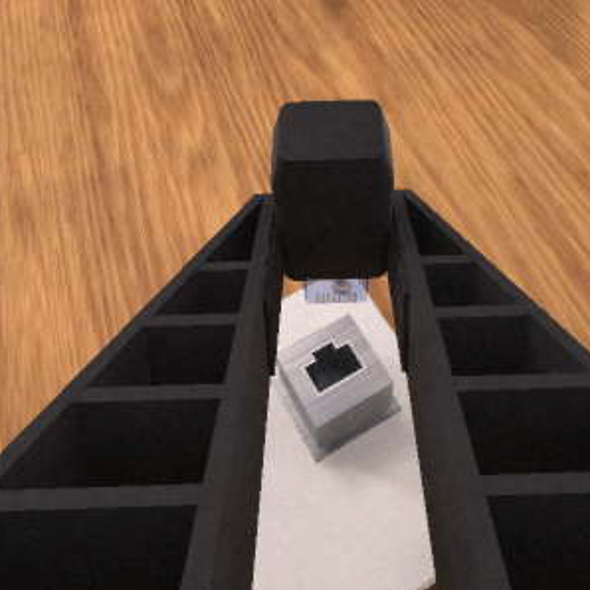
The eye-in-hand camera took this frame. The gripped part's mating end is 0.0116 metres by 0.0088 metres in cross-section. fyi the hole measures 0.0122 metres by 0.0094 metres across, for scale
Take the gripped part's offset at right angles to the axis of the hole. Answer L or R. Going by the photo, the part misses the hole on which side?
R

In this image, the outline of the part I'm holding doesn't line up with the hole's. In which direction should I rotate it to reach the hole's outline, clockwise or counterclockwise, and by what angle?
Counterclockwise, 28.9°.

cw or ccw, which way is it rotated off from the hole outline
cw

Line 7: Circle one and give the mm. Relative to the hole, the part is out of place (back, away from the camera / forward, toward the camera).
Forward, toward the camera, 1.0 mm

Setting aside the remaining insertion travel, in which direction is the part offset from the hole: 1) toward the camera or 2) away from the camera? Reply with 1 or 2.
1

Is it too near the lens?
Yes
